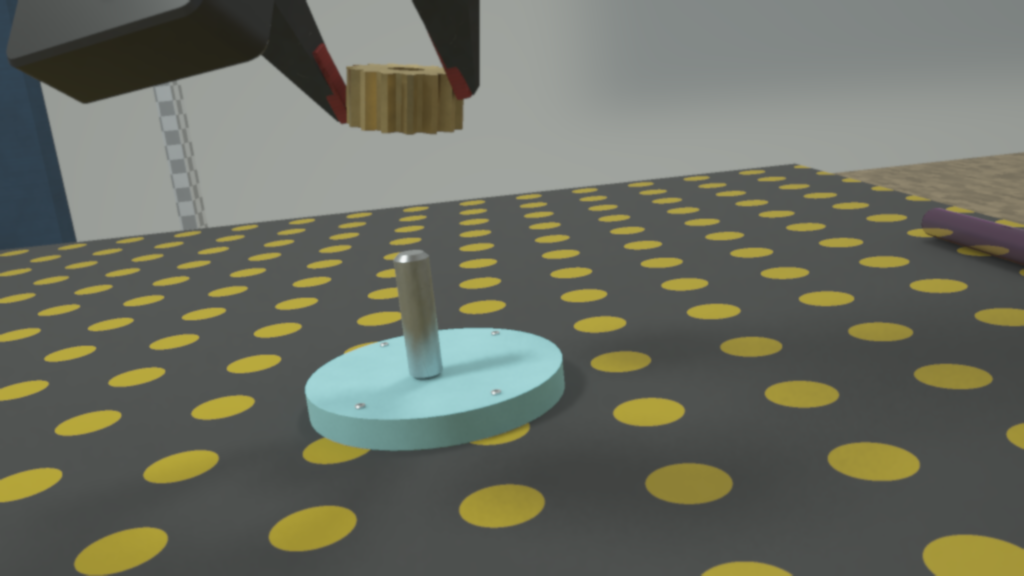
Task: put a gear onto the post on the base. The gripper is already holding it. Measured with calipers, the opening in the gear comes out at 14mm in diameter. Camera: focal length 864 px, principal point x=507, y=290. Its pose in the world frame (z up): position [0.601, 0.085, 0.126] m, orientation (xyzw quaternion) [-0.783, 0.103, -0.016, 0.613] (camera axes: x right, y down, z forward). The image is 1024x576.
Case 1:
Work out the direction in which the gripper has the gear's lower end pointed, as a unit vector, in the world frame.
[-0.13, 0.11, -0.99]
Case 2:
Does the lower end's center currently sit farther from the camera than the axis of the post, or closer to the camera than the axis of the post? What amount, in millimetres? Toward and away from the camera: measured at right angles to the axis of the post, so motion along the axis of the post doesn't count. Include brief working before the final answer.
Lower end at x=405, y=125, post at x=410, y=252
Gap along the axis ≈ 47.2 mm
Pushed straight on, it lands at x=421, y=247
Its miss has a component of 4.1 px farther from the camera
Scale that way ≈ 0.49 px/mm
Offset = 4.1 / 0.49 = 8.4 mm
Answer: 8.4 mm farther
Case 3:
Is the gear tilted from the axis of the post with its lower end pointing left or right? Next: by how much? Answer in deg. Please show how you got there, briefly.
Lower end at x=405, y=125
20 mm back along its center line: x=406, y=71
If it were straight, that would be at x=398, y=71
The difference has a component of 7.4 px right
At about 2.7 px/mm, that's 7.4 / 2.7 = 2.7 mm
Its tail end leans asin(2.7 / 20) = 8° that way, so its lower end points left
Answer: 8 deg left
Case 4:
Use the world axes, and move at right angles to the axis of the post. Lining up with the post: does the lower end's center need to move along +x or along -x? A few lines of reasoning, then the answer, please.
Move right ≈ -4.5 mm, along [1.00, -0.05, 0.00]
Move farther from the camera ≈ -8.2 mm, along [0.05, 1.00, 0.00]
x: -4.5 × 1.0 + -8.2 × 0.05 = -4.9 mm
Answer: -x
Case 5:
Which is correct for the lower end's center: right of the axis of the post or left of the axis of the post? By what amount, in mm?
4.5 mm right
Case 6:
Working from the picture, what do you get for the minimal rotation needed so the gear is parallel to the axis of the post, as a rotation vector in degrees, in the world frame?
[-6, -8, 0]
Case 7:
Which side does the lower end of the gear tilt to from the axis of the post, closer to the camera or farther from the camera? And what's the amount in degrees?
6 deg farther
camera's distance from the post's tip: 33.2 cm
